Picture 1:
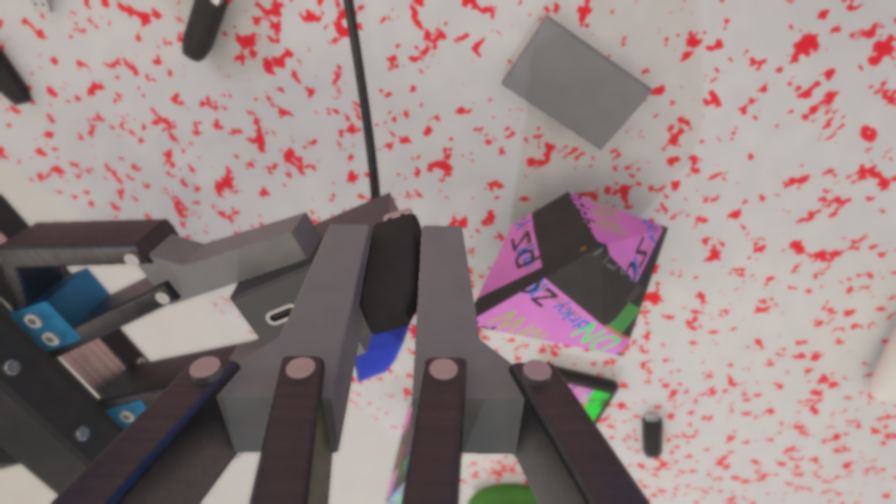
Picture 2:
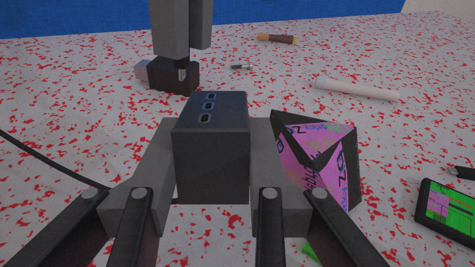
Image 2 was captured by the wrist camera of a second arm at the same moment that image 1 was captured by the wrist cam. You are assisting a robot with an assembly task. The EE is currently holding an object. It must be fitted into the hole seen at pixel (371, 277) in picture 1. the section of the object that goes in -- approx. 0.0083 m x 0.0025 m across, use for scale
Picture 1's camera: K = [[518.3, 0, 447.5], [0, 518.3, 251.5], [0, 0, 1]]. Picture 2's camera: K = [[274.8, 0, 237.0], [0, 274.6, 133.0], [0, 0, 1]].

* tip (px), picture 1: x=398, y=214
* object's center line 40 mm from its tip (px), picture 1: x=389, y=306
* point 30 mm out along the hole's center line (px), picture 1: x=366, y=337
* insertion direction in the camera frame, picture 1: [-0.09, -0.45, 0.89]
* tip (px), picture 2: x=182, y=78
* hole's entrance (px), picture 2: x=211, y=96
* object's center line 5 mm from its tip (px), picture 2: x=182, y=69
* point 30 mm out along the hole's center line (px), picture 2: x=208, y=32
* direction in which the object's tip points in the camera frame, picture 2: [-0.08, 0.87, 0.49]
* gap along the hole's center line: 4.9 mm
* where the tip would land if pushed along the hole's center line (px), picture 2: x=183, y=87
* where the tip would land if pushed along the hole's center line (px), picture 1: x=398, y=207
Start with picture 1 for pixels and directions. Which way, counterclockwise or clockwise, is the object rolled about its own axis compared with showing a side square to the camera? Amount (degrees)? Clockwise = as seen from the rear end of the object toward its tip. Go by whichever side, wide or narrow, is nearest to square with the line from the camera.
counterclockwise, 25.7°
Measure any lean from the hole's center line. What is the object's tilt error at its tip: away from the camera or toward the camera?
The tip is off by 6.3° toward the camera.
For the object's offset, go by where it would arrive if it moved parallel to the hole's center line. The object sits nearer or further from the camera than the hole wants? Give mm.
Nearer, 23.0 mm.
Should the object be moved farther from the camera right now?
Yes
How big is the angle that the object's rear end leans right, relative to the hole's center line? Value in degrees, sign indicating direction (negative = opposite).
-2.3
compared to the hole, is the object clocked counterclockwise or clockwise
clockwise
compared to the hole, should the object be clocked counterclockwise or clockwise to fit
counterclockwise
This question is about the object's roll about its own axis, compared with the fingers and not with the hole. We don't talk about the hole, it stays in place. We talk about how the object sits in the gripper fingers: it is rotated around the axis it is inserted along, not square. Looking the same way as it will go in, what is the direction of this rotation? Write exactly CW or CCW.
CCW
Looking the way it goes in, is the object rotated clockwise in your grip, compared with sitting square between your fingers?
No
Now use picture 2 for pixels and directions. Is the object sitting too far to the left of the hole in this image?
Yes
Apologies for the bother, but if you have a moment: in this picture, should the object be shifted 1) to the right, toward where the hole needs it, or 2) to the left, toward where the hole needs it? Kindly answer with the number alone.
1
